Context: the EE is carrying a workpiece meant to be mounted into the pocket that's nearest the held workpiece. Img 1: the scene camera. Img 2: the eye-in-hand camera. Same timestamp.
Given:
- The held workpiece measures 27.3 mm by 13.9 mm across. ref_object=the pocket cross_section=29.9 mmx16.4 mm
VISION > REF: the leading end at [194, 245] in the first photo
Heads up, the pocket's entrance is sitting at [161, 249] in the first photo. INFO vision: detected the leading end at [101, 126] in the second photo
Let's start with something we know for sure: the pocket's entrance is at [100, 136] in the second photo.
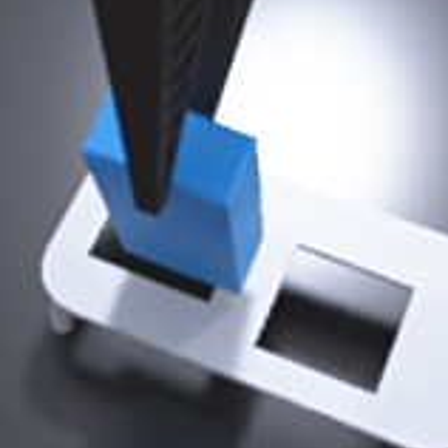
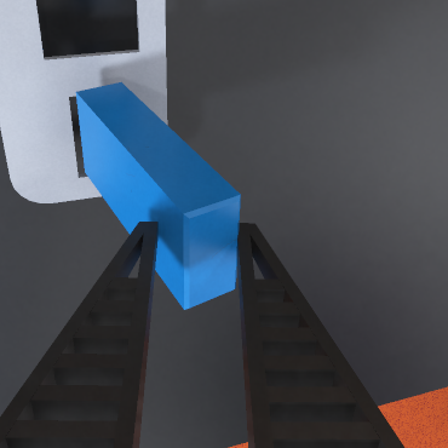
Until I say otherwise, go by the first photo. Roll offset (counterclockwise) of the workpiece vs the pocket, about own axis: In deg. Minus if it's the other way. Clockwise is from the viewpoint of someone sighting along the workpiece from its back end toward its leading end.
0.0
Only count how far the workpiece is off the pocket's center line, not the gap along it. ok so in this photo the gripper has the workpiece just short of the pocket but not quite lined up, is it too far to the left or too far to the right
too far to the right
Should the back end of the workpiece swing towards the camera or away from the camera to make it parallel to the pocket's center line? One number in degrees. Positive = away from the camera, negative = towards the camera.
+14.4
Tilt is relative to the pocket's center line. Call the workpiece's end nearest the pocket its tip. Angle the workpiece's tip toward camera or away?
toward
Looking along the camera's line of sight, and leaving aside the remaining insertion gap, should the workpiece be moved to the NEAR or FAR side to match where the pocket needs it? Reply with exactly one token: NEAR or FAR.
FAR
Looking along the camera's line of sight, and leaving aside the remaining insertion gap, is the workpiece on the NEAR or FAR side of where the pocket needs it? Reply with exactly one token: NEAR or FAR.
NEAR
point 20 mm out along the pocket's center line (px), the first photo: [162, 203]
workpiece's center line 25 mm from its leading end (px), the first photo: [186, 212]
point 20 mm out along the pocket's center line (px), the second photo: [107, 170]
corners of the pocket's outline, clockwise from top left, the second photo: [68, 96], [123, 91], [128, 171], [78, 177]
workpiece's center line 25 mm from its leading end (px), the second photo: [135, 166]
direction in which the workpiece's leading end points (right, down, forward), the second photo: [-0.50, -0.46, 0.73]
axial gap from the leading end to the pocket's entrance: 8.0 mm
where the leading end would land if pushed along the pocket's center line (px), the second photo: [98, 114]
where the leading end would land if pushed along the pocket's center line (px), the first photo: [193, 262]
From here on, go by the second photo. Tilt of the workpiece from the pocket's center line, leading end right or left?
left
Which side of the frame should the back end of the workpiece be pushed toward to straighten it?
Left
